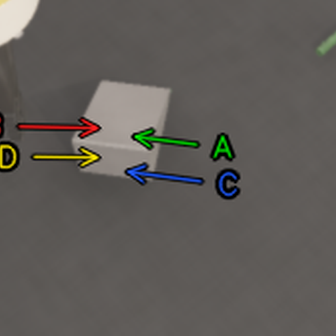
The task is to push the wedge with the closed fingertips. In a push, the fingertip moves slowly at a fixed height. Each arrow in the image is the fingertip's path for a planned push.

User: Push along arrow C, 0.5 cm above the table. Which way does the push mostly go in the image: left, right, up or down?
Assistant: left

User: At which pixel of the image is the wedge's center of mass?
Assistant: (121, 132)

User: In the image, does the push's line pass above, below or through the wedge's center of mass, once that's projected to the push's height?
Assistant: Below it

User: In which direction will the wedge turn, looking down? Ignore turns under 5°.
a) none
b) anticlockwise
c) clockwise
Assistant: c
